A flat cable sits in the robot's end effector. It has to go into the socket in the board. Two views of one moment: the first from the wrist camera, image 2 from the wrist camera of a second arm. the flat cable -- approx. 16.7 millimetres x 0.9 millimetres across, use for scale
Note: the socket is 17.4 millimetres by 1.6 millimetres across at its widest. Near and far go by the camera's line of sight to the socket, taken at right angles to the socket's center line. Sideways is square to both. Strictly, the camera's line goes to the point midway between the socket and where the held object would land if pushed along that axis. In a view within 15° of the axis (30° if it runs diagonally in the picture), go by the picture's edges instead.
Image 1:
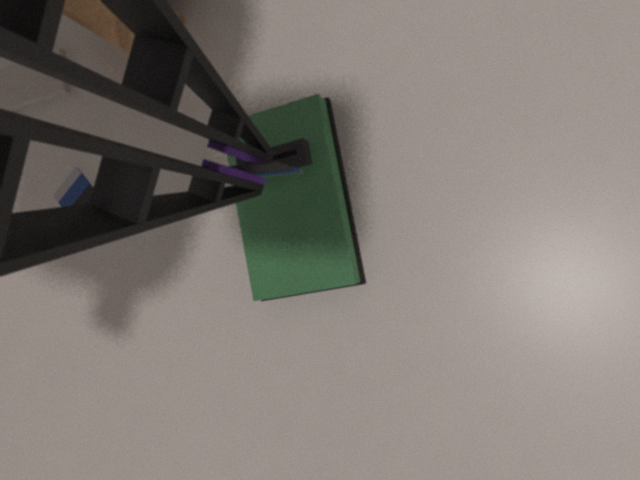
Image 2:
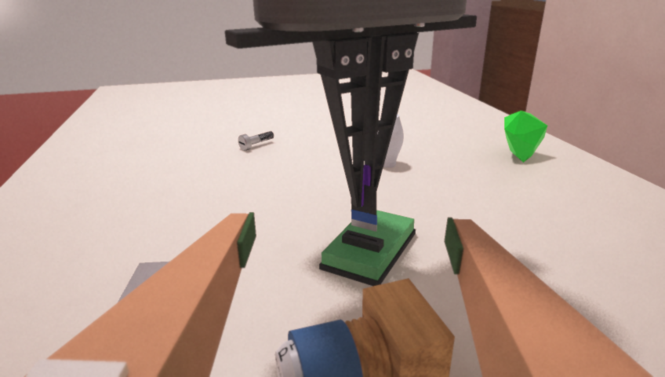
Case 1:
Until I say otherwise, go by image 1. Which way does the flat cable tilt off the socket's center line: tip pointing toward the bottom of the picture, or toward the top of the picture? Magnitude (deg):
2 degrees up
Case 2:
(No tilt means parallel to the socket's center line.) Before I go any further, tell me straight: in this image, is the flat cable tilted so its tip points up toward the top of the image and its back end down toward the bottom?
Yes
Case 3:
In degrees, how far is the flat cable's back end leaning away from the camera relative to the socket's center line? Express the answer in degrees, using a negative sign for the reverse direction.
-5
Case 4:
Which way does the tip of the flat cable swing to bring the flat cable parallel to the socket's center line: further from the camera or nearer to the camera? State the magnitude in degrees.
5 degrees nearer
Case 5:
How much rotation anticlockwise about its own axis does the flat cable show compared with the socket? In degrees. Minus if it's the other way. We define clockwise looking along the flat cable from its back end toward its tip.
-7
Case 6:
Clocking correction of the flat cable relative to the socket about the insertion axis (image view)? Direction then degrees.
CCW 7 deg
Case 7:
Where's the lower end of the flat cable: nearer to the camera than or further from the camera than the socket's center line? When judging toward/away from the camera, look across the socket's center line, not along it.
Nearer
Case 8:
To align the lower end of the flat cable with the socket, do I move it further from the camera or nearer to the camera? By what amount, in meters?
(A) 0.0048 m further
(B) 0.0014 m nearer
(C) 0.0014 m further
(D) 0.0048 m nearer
A
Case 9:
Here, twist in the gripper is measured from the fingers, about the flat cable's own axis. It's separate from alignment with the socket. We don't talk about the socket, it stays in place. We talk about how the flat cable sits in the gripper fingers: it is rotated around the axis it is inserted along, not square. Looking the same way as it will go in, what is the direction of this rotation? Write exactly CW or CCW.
CCW
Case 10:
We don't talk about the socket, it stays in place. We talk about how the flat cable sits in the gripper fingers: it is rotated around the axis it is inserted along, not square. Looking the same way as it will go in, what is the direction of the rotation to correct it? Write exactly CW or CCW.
CW
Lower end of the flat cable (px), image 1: (276, 175)
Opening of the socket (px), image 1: (270, 158)
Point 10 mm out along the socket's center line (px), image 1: (255, 152)
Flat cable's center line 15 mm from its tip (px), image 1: (257, 170)
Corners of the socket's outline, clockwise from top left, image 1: (244, 163), (296, 149), (297, 154), (244, 168)
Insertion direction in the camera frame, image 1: [0.29, -0.01, 0.96]
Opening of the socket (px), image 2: (362, 237)
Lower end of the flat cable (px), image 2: (363, 228)
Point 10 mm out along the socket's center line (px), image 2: (363, 221)
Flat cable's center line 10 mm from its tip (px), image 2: (363, 212)
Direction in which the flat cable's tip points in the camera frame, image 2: [0.03, 0.94, 0.35]
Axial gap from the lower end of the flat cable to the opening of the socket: 0.0023 m
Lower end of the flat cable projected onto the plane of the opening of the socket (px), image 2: (363, 231)
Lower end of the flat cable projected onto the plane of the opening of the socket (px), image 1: (279, 176)
